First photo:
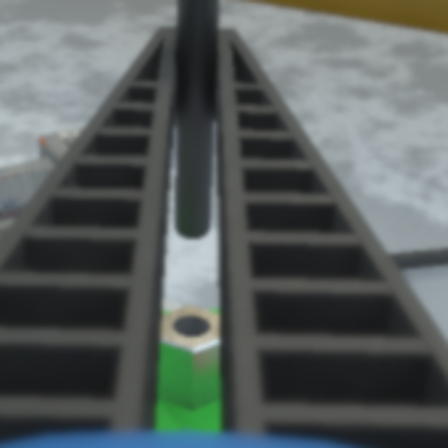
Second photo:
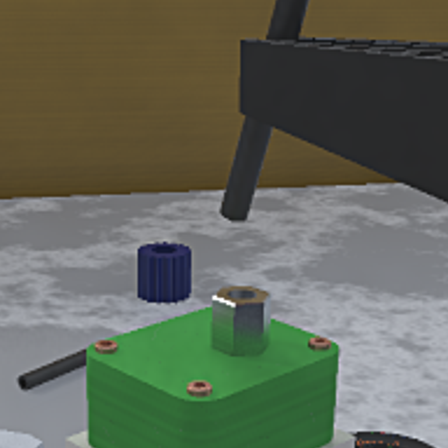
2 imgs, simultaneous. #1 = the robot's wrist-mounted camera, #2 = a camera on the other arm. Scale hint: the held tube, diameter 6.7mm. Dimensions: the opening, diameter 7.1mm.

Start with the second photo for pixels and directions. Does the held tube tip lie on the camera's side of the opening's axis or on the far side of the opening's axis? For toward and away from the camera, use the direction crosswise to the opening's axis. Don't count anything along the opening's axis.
Far side

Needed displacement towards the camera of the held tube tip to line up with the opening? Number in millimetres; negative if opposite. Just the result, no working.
+3

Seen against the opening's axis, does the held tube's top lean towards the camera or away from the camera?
Towards

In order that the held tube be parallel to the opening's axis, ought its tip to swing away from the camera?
No

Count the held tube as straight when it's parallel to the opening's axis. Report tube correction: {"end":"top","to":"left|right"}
{"end":"top","to":"left"}

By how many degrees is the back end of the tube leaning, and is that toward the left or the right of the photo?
12°, toward the right.
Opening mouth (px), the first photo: (191, 326)
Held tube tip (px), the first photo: (192, 226)
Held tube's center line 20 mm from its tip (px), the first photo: (194, 146)
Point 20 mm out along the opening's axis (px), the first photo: (193, 230)
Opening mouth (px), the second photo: (242, 294)
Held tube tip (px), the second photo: (233, 214)
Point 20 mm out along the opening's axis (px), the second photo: (244, 212)
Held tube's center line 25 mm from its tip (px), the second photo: (260, 117)
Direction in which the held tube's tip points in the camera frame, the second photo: [-0.22, 0.77, 0.60]
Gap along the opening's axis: 19 mm
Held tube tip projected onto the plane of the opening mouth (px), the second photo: (231, 290)
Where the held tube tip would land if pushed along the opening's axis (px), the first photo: (190, 314)
